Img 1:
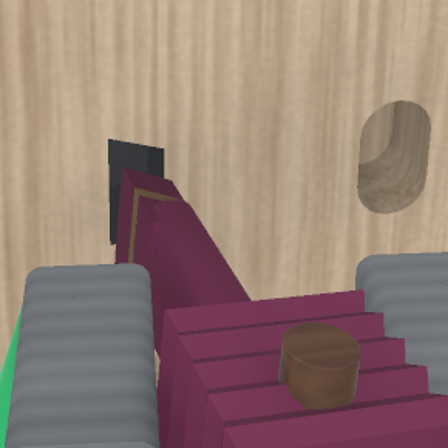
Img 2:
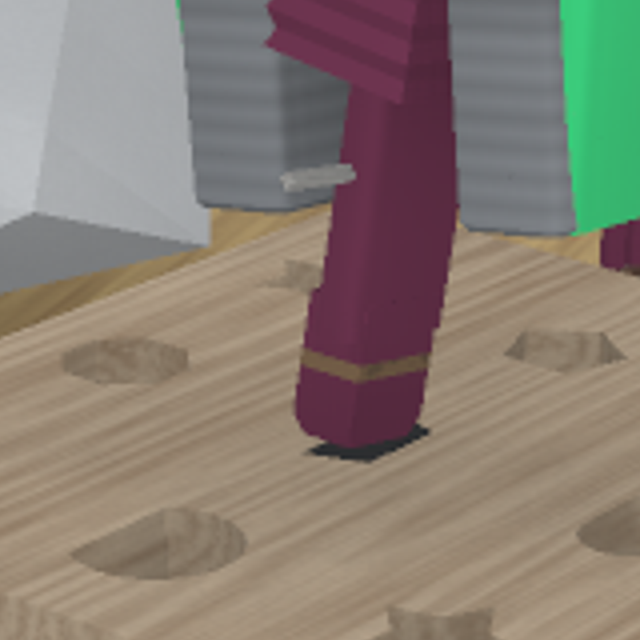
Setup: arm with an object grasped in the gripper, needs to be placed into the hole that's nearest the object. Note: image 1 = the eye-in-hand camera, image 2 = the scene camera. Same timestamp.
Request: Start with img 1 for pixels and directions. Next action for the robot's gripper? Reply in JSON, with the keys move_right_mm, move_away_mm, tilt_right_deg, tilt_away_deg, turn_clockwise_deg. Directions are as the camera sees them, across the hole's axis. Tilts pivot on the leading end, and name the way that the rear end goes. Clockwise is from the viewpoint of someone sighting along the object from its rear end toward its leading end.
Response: {"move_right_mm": 0.5, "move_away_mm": -1.6, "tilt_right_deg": -7, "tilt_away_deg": 4, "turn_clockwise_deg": -7}
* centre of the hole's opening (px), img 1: [136, 189]
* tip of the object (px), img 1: [138, 211]
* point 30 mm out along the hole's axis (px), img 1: [212, 436]
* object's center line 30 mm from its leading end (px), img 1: [252, 422]
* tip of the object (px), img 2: [361, 433]
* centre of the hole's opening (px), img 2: [375, 439]
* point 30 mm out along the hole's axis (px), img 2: [378, 70]
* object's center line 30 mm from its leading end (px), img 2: [418, 64]
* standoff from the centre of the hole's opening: 1.0 mm
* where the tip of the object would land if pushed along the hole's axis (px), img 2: [361, 445]
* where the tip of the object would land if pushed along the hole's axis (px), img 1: [136, 205]
